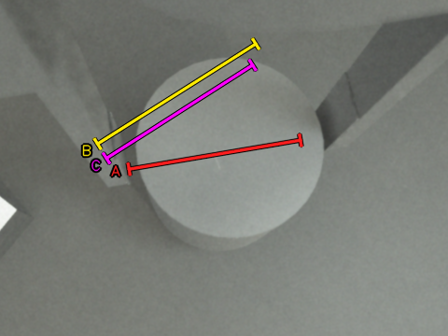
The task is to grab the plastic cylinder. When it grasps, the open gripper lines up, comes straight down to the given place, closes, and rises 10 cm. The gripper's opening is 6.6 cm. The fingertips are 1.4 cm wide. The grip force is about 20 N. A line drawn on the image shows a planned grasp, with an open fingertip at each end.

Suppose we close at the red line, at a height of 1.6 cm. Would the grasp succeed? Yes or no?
Yes
